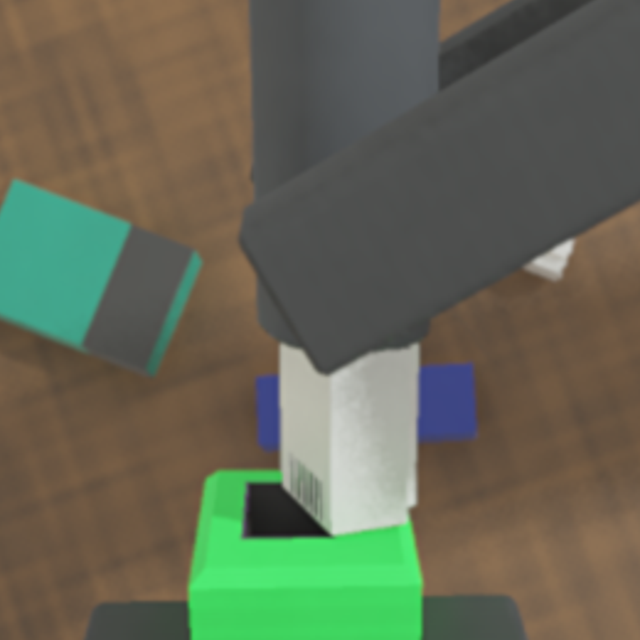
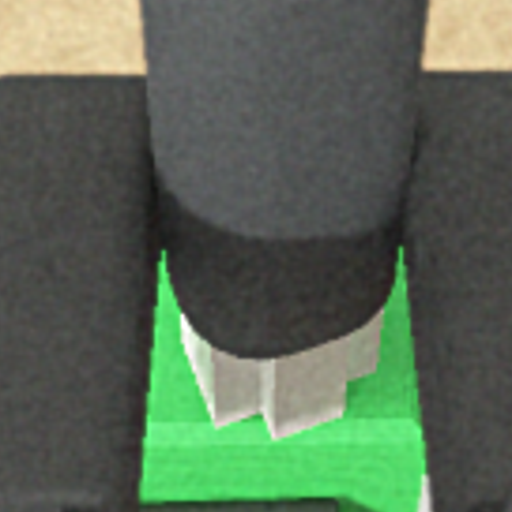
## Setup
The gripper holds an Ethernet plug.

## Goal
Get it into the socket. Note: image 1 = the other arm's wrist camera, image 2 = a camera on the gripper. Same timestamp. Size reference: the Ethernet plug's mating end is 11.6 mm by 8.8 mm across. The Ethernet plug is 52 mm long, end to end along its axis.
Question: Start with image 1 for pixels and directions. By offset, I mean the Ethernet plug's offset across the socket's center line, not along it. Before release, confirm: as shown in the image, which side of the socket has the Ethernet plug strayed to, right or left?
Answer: Right

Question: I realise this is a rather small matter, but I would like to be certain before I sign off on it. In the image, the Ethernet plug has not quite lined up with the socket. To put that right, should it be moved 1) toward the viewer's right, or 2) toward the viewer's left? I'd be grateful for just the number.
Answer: 2

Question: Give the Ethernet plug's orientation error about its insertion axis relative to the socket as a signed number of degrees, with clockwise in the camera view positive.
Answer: -20°

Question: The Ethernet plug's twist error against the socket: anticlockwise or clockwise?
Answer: The twist error is anticlockwise.

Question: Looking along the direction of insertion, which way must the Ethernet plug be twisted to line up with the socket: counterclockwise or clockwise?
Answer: clockwise
